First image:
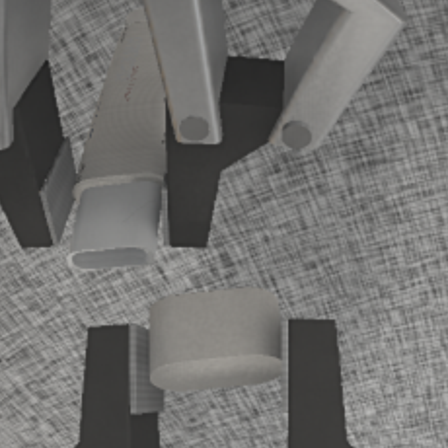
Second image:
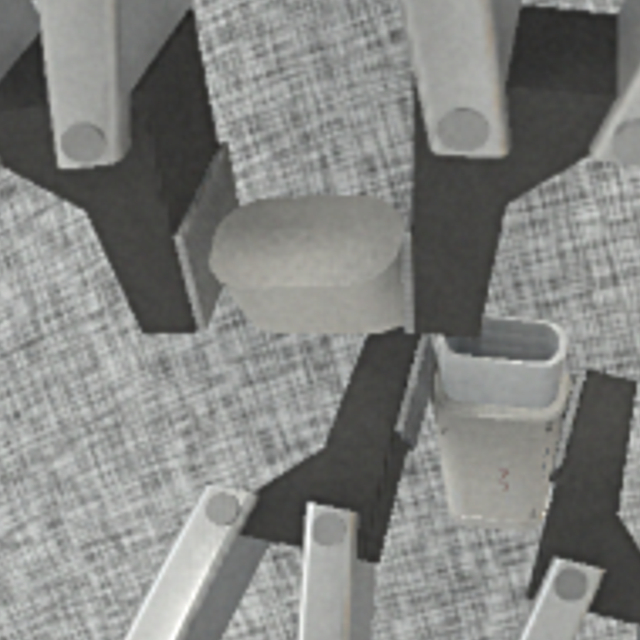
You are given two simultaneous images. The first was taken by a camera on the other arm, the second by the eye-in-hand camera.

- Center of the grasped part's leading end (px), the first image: (213, 307)
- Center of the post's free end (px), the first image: (109, 258)
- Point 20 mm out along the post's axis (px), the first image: (95, 350)
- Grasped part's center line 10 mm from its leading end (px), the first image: (216, 358)
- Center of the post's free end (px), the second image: (502, 338)
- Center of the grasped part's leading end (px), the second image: (332, 291)
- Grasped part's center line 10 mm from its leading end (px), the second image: (310, 252)
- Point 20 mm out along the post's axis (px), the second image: (505, 268)
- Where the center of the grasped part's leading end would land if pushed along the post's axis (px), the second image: (346, 333)
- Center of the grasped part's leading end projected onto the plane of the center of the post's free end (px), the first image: (217, 249)
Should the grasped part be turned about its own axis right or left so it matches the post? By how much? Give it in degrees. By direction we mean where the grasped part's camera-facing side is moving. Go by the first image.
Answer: 1° left
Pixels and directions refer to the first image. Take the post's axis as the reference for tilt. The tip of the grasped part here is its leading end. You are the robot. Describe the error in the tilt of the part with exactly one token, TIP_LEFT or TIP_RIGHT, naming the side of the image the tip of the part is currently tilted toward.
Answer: TIP_LEFT
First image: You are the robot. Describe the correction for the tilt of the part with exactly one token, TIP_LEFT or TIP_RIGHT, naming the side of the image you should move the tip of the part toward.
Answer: TIP_RIGHT
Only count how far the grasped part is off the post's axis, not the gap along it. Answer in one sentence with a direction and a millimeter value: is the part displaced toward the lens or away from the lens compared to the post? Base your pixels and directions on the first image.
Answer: It is displaced 6.4 mm toward the lens.
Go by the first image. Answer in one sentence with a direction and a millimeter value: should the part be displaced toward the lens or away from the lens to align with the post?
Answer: It should be displaced 6.4 mm away from the lens.
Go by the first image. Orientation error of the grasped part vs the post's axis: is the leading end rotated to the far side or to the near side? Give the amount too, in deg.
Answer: 1° to the far side
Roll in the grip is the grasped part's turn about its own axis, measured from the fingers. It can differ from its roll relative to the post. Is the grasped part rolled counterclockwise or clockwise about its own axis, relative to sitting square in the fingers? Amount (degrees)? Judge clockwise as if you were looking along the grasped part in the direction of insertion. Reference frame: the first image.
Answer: 3° clockwise
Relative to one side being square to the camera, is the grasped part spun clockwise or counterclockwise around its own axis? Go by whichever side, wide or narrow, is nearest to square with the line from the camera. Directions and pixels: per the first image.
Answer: Counterclockwise
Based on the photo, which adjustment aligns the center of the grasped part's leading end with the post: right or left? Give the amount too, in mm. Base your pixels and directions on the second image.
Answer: 20.2 mm right
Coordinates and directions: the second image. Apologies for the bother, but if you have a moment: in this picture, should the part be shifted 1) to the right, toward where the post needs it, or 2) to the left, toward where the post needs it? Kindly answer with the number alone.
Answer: 1
